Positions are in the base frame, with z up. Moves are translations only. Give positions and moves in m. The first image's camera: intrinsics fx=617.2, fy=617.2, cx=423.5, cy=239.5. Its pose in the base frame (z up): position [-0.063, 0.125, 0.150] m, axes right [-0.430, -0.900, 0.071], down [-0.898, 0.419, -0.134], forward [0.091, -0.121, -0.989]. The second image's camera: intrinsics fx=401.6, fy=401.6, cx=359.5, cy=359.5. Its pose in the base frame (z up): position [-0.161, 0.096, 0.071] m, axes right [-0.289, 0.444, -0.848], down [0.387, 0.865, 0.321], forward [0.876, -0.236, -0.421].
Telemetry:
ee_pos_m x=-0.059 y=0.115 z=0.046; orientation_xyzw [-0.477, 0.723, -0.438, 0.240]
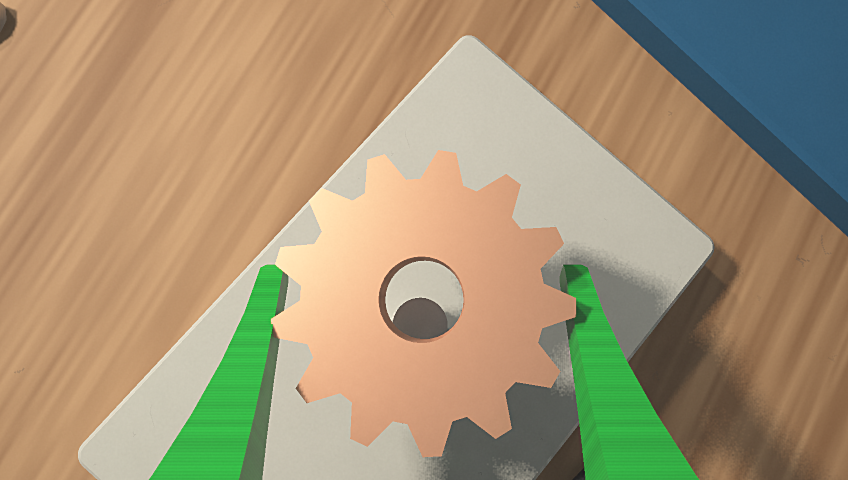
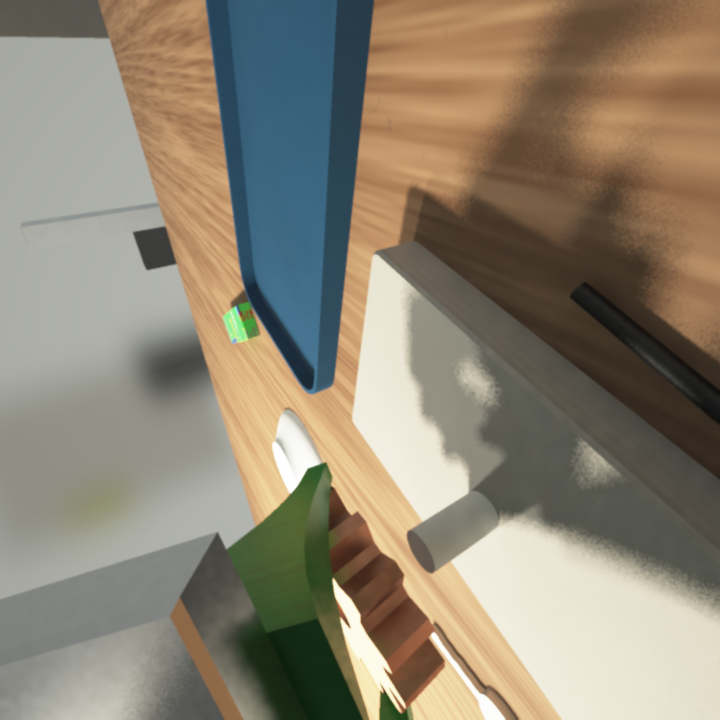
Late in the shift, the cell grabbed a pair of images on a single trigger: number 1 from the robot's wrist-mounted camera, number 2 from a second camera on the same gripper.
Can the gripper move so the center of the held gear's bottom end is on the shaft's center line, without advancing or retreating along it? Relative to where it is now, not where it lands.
x=-0.004 y=0.002 z=0.000
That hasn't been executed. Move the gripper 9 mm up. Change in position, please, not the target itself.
x=0.000 y=0.000 z=0.009
